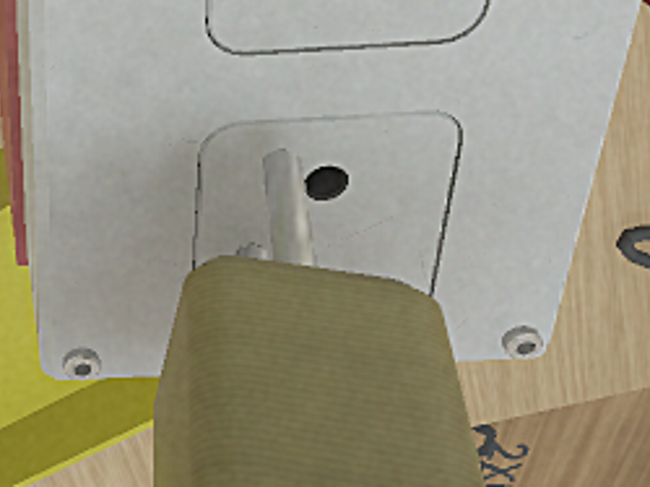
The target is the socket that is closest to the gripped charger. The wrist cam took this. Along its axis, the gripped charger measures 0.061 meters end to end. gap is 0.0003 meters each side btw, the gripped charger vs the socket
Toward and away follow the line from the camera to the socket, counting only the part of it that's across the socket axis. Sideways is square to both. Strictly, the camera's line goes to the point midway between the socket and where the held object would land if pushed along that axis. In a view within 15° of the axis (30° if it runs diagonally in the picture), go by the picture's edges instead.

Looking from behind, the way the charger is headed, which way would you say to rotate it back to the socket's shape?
Counterclockwise.
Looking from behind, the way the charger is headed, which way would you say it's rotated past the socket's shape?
Clockwise.
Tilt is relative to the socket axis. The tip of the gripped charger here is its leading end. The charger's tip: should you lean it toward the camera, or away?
away
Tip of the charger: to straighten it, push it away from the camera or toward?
Away
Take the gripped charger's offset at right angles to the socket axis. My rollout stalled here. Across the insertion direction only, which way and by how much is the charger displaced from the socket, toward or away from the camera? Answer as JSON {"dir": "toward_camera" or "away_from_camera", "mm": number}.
{"dir": "toward_camera", "mm": 12.0}
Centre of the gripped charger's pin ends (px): (266, 207)
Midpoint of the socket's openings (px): (318, 239)
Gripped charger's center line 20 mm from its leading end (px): (283, 368)
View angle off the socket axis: 49°
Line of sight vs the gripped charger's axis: 55°
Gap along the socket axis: 0.35 cm
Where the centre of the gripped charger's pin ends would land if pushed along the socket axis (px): (257, 187)
